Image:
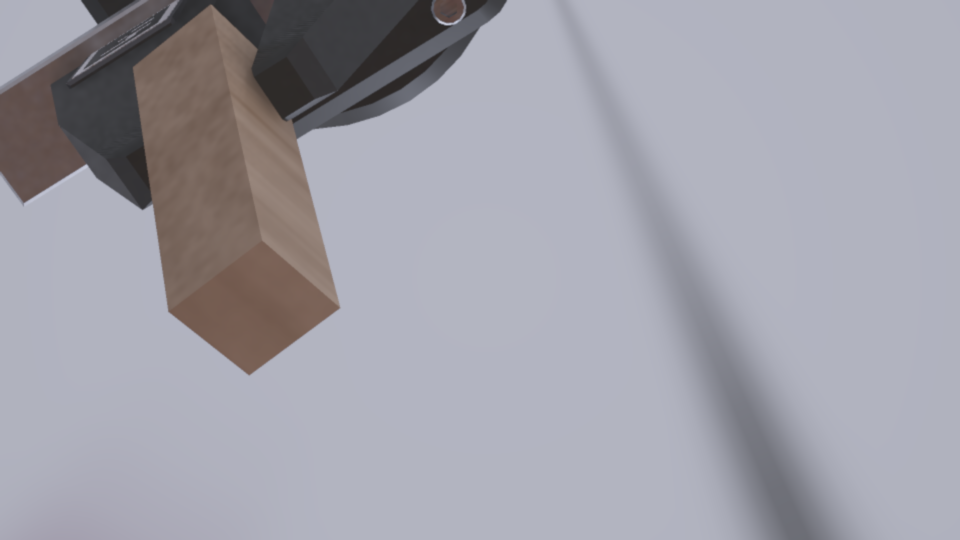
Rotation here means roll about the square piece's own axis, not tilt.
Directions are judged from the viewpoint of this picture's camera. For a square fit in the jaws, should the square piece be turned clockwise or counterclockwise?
clockwise
